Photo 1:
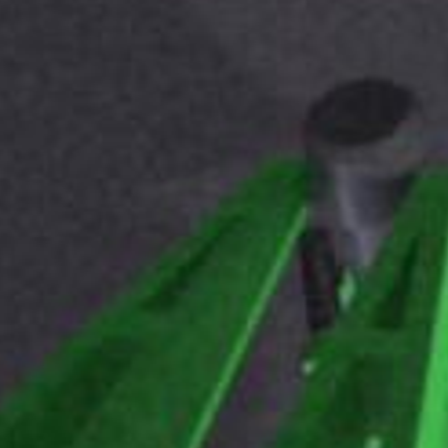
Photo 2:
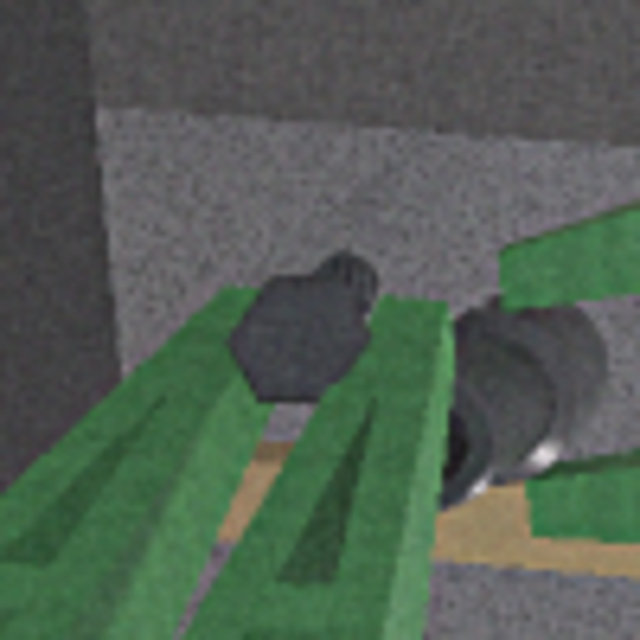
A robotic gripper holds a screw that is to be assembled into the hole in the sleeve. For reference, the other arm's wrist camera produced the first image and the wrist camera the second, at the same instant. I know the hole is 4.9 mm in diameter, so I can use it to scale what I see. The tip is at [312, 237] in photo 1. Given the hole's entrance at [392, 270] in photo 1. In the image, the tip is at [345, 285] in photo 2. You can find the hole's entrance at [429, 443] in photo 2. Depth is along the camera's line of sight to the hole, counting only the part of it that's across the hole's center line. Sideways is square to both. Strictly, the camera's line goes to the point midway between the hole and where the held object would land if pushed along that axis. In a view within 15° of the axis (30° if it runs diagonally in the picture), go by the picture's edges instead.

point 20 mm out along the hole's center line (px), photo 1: [413, 380]
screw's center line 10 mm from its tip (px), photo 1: [324, 307]
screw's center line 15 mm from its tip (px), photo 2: [307, 331]
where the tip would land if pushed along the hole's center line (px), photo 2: [348, 283]
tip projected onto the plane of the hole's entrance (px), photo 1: [312, 234]
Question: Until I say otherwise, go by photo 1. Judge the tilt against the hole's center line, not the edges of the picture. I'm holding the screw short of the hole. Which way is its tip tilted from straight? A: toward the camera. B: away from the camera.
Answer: B
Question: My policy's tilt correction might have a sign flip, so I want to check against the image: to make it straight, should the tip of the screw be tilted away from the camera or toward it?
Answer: The tip should be tilted toward the camera.
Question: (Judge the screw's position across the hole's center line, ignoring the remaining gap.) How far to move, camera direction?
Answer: 8.0 mm toward the camera.
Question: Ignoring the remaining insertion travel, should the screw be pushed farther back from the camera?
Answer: No.
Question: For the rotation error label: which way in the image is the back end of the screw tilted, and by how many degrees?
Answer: Left, 3°
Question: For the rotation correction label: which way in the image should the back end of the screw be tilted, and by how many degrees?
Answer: Right, 3°
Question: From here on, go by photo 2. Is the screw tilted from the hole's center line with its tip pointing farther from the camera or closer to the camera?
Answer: farther
